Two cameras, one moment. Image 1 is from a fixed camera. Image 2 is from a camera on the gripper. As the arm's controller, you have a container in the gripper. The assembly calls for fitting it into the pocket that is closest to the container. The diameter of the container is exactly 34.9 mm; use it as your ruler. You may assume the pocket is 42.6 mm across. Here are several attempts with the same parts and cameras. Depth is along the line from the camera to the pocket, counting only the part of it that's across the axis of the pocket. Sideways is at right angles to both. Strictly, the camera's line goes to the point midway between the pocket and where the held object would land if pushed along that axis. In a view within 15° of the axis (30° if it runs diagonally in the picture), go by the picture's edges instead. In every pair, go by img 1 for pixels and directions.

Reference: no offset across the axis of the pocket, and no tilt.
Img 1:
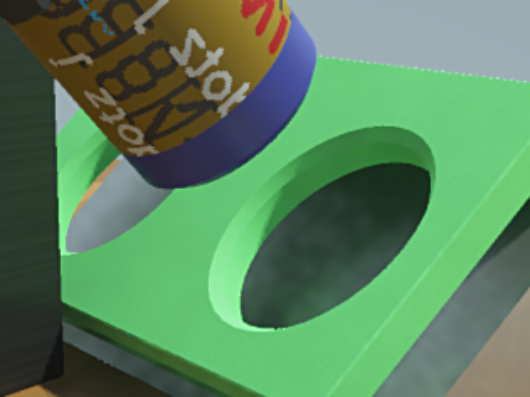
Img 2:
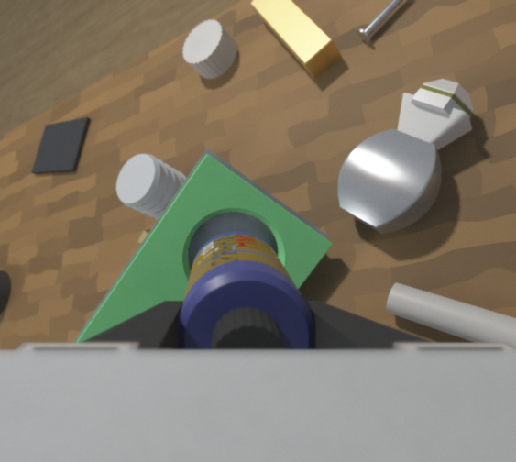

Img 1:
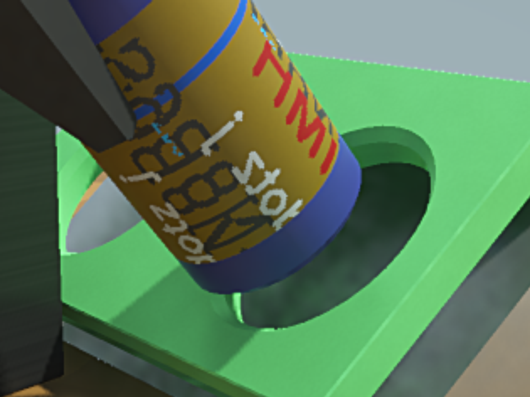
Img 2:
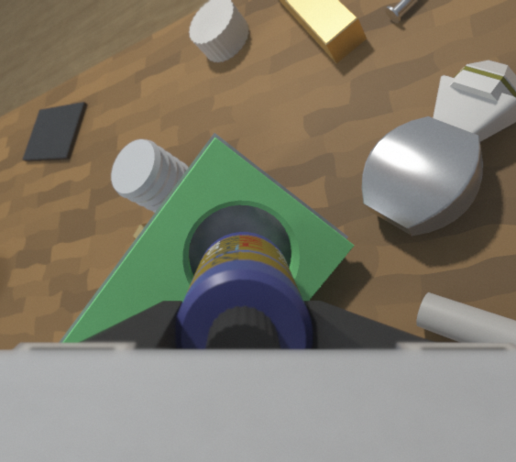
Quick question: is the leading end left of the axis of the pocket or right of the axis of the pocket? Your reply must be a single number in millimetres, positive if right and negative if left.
-5.3

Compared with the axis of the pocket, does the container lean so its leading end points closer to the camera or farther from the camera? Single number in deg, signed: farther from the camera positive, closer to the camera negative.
-3

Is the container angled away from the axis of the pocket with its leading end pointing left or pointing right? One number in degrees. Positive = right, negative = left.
-2
